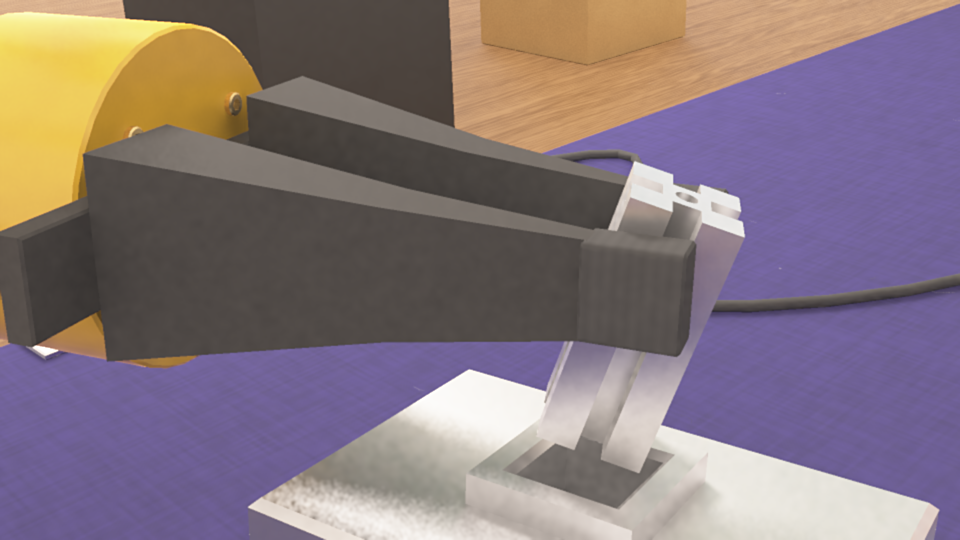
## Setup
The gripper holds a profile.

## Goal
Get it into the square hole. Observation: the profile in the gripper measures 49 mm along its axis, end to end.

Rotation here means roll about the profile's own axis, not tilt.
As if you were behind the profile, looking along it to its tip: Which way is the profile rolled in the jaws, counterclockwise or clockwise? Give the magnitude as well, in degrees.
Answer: counterclockwise, 12°

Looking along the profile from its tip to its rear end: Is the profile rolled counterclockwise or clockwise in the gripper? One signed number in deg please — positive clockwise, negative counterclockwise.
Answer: 12

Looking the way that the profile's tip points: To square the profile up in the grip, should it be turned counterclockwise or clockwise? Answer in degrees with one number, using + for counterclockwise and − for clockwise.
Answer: -12

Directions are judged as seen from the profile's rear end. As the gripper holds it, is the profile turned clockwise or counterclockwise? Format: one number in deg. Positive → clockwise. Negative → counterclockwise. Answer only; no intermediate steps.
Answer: -12
